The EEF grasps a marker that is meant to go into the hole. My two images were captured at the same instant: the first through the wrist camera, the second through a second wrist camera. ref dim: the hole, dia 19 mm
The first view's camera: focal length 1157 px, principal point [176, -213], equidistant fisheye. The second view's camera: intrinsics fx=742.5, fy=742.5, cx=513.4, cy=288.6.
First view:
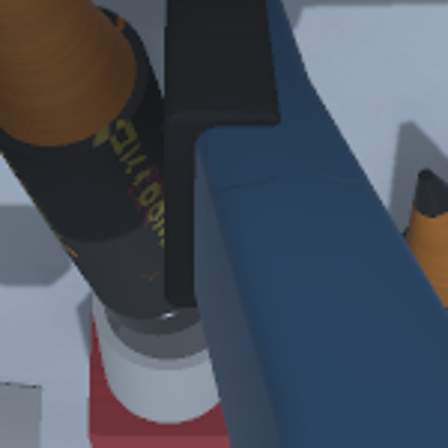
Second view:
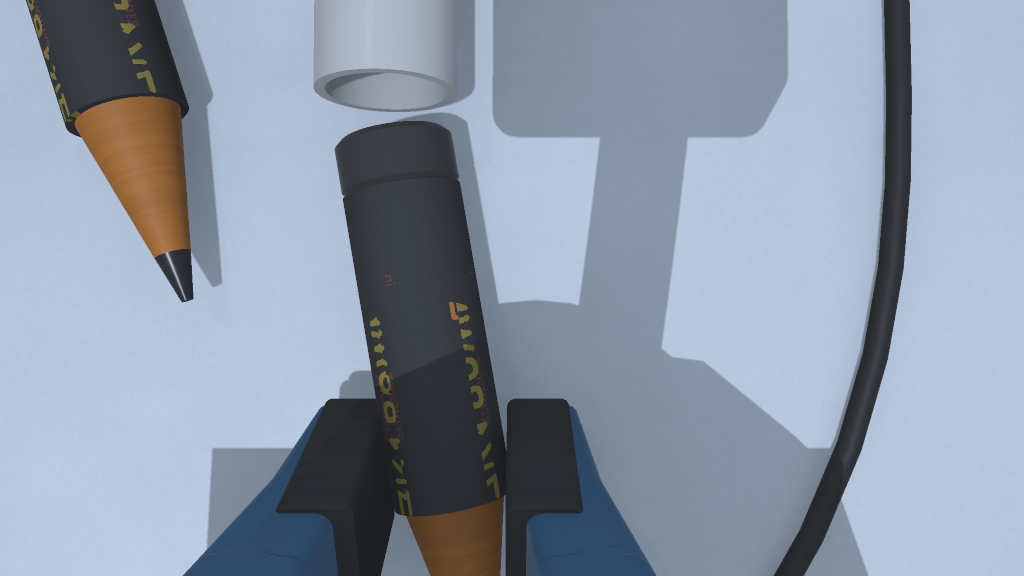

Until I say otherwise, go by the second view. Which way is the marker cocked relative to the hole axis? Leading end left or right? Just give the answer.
left

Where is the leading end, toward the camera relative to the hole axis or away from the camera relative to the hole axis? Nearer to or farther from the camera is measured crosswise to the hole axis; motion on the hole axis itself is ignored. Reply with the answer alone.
away

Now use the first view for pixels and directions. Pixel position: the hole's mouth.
[168, 299]

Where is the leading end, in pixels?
[161, 277]

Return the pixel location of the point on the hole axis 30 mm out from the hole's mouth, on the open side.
[166, 220]

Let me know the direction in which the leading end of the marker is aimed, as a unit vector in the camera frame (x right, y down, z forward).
[0.17, 0.70, 0.69]

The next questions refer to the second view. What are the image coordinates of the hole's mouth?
[386, 92]

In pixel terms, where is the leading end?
[392, 137]

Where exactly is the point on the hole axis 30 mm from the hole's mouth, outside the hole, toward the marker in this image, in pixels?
[385, 283]

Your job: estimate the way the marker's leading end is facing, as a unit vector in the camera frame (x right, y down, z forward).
[-0.17, -0.98, 0.04]

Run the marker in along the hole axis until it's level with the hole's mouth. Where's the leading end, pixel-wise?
[393, 94]

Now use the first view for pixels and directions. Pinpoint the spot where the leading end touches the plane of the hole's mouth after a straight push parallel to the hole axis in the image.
[162, 293]
